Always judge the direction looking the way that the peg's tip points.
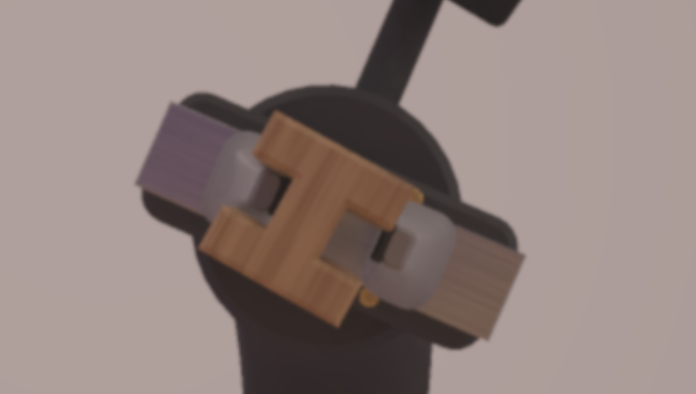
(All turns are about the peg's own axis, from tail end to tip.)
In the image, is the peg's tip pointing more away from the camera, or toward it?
Toward
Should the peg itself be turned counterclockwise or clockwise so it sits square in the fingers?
Clockwise
